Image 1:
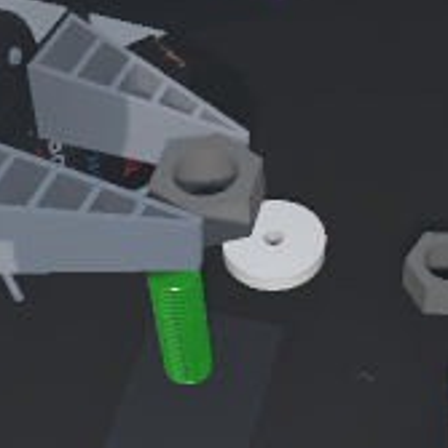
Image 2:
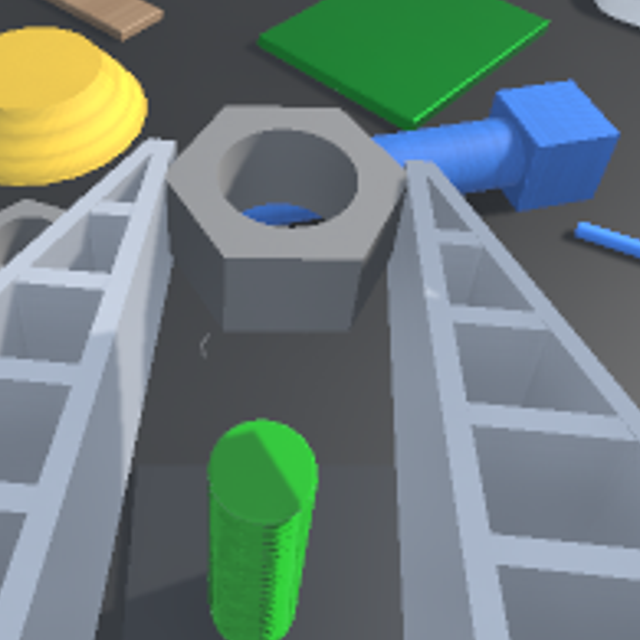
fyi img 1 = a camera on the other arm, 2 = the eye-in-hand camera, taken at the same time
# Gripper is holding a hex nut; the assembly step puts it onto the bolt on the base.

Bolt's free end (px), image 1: (173, 269)
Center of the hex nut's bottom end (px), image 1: (210, 208)
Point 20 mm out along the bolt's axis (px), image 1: (165, 223)
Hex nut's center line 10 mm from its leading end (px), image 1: (206, 181)
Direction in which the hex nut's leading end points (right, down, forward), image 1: [0.09, 0.63, 0.77]
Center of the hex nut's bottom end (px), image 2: (281, 250)
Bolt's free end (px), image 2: (262, 467)
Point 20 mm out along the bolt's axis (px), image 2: (268, 390)
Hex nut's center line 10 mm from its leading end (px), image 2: (285, 196)
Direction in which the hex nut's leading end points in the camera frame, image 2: [-0.02, 0.74, 0.67]
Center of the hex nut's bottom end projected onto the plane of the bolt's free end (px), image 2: (270, 381)
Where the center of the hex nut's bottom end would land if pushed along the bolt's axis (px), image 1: (217, 281)

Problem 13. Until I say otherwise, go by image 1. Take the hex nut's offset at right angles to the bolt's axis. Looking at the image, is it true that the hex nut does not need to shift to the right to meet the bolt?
Yes

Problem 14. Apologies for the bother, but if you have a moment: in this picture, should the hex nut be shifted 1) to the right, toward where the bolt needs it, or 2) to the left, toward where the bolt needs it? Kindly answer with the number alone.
2

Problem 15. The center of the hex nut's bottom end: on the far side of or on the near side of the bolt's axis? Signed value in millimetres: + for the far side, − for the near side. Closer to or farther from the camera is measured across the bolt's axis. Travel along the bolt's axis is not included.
-7

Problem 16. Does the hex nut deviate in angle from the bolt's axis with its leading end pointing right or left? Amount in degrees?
1 degree right

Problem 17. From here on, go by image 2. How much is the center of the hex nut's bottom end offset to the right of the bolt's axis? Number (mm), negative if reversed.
0
